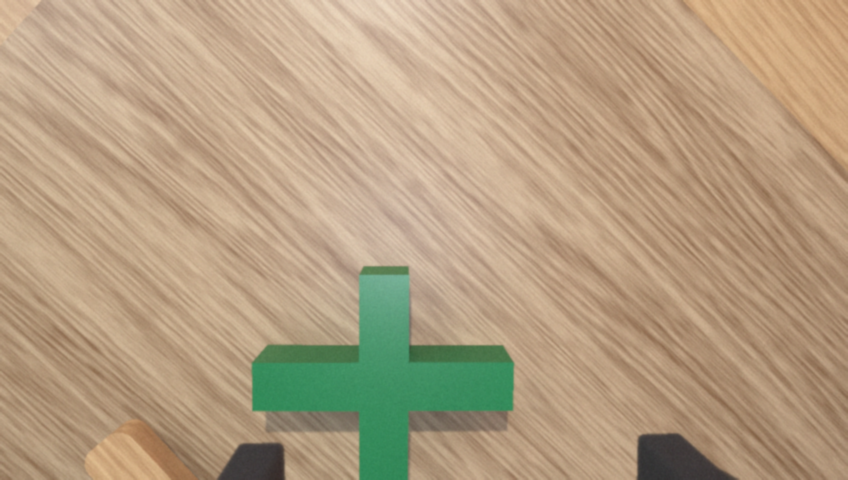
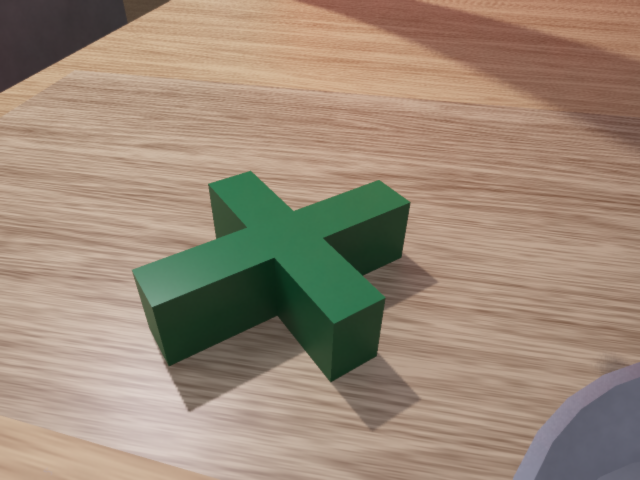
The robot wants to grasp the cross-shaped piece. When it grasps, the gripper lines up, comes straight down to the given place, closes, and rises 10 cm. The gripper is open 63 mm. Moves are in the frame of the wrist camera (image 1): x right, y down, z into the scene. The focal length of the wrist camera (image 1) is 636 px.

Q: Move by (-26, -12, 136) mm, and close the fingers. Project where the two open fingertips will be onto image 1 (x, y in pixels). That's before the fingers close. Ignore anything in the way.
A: (295, 316) and (456, 313)

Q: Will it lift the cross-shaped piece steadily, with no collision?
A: Yes
